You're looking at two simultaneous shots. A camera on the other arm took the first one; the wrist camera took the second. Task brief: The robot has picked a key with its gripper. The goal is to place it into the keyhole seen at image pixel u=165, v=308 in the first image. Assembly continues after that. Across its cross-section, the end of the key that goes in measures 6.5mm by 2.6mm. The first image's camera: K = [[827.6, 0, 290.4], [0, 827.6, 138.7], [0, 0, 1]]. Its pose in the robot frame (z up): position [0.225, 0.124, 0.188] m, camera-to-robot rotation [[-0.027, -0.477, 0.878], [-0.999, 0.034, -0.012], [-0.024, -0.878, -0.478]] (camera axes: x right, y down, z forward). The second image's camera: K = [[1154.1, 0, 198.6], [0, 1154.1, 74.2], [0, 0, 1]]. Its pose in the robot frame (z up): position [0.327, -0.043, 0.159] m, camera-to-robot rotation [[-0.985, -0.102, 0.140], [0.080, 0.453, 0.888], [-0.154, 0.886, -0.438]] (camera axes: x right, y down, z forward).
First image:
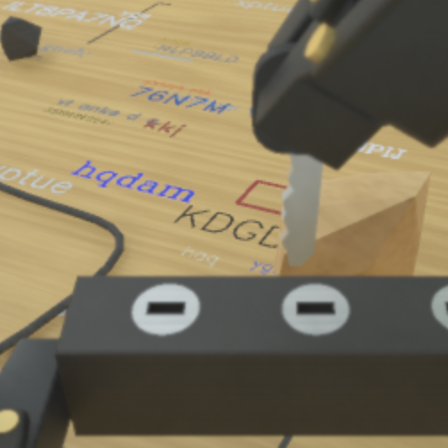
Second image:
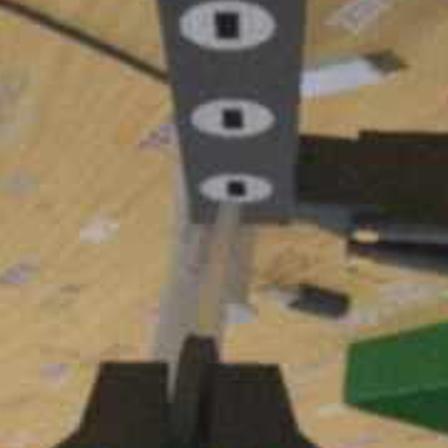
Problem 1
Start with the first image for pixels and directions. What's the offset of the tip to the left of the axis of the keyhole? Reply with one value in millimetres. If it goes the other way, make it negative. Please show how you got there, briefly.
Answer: Tip at (294, 261), keyhole at (165, 308)
Gap along the axis ≈ 12.2 mm
Pushed straight in, it lands at (294, 308)
Its miss has a component of 128.1 px right
Scale that way ≈ 5.35 px/mm
Offset = 128.1 / 5.35 = 23.9 mm
Final answer: -23.9
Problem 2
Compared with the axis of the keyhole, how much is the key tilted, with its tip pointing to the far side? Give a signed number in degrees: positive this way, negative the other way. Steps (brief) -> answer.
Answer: If it were straight, the key would be seen about 46° from end-on
It's seen about 54° from end-on
Its rear end leans 54 - 46 = 8° to the far side, so its tip points to the near side
Final answer: -8
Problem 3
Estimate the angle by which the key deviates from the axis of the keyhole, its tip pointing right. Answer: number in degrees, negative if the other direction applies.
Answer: -5
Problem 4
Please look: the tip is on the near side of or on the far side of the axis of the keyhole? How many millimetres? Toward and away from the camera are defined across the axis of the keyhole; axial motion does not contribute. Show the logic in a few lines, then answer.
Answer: The first image: tip at (294, 261), keyhole at (165, 308)
The second image: tip at (232, 202), keyhole at (236, 188)
Let g be the gap along the axis, d the offset away from the first image's camera, and s the offset to the right in the first image
s ≈ 23.9 mm
In the first image it looks 4.6 mm out along the axis: 0.68 g + 0.73 d - 0.08 s = 4.6
In the second image it looks -0.6 mm across the axis (right is positive): -0.99 d - 0.13 s = -0.6
Solving: g = 12.3 mm, d = -2.5 mm
Final answer: Near side, 2.5 mm
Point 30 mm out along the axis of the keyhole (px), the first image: (149, 184)
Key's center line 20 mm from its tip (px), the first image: (302, 164)
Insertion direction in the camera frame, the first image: [0.00, 0.81, 0.59]
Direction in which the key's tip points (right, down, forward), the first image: [-0.07, 0.89, 0.46]
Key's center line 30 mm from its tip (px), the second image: (196, 396)
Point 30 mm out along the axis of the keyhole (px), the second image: (234, 359)
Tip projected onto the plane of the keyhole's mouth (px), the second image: (233, 129)
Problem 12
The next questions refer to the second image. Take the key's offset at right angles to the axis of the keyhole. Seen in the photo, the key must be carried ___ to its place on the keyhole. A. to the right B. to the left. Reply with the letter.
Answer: A
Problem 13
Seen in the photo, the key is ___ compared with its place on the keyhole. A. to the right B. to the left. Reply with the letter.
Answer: B
